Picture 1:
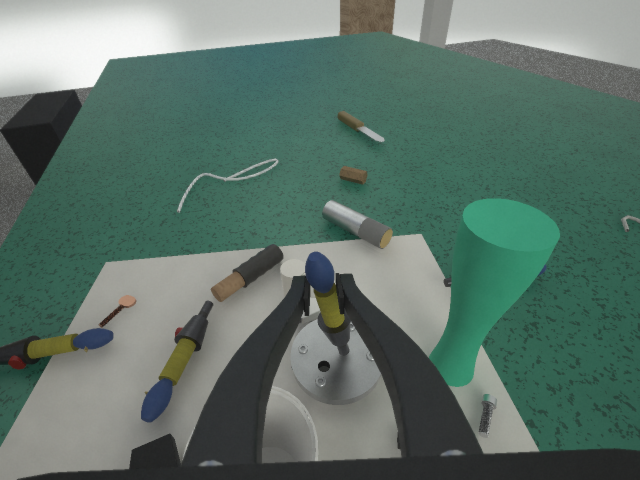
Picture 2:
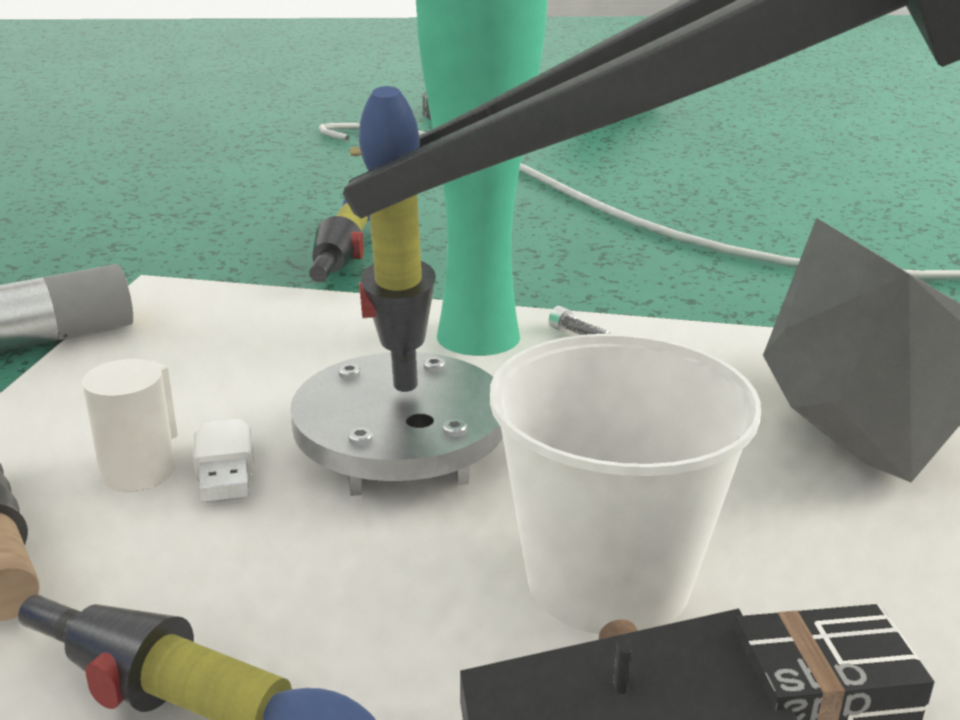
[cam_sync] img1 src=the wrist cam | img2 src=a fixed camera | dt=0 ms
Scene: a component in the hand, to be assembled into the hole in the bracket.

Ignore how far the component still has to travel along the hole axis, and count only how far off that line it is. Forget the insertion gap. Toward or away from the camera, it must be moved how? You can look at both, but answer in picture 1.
Toward the camera

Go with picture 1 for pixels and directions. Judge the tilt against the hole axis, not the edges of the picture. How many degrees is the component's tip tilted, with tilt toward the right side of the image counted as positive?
10°

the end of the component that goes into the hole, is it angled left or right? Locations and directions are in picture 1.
right

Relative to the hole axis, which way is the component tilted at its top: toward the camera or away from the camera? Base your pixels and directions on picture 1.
toward

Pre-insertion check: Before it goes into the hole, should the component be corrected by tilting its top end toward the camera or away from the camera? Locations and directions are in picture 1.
Its top end should be tilted 2° away from the camera.
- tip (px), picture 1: (344, 350)
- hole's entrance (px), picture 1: (323, 366)
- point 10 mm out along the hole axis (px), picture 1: (323, 357)
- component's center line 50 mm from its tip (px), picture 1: (328, 301)
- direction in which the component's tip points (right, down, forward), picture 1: [0.21, 0.74, 0.64]
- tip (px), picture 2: (405, 384)
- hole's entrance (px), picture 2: (419, 420)
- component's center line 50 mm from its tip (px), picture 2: (394, 224)
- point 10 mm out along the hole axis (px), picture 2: (419, 387)
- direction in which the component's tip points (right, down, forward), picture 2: [0.01, 0.79, 0.61]
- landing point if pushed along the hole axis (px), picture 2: (405, 393)
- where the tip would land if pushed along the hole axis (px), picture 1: (344, 353)

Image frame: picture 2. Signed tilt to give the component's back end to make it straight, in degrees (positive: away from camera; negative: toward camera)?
+10°

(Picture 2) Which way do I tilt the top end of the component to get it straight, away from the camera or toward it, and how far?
Away from the camera, 10 degrees
